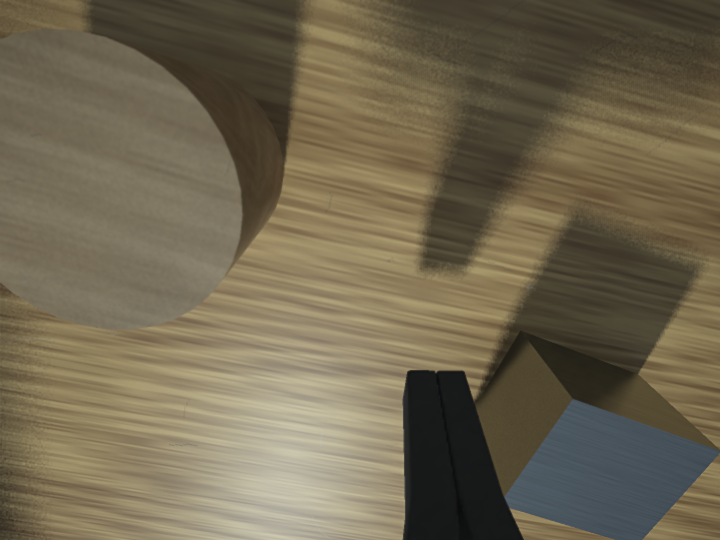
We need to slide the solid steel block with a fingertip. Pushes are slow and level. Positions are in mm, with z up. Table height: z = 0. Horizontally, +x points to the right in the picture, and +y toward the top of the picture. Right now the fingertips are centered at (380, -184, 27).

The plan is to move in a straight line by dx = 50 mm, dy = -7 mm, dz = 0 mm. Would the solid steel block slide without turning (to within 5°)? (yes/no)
no
